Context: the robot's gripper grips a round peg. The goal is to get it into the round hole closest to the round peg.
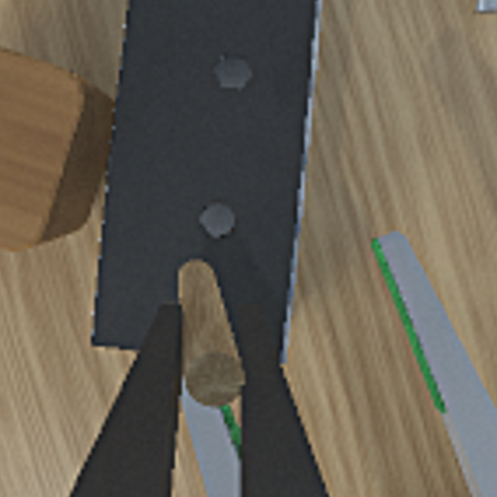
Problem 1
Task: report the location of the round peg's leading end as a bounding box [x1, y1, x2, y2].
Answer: [178, 260, 214, 295]

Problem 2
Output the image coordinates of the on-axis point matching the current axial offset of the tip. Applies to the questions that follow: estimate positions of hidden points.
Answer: [211, 234]

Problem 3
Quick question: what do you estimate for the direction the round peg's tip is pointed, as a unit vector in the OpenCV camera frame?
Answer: [-0.09, 0.08, 0.99]

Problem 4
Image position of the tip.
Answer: [196, 277]

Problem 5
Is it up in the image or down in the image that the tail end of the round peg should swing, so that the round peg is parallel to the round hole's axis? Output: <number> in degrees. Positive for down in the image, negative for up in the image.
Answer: -4

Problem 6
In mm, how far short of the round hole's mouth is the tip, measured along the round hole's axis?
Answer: Hard to tell when looking along the axis: roughly 35 to 52 mm. A side view would help.

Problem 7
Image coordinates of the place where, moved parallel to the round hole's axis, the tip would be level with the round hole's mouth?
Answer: [206, 253]

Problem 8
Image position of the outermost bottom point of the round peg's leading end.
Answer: [196, 295]

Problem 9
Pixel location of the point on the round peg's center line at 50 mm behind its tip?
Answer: [214, 377]

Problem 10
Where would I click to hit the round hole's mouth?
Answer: [217, 220]

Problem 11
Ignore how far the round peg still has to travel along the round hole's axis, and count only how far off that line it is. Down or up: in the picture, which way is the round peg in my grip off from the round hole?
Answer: down

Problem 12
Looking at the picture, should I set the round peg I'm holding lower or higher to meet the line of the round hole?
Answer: higher

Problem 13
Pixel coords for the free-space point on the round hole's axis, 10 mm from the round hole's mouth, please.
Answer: [216, 223]
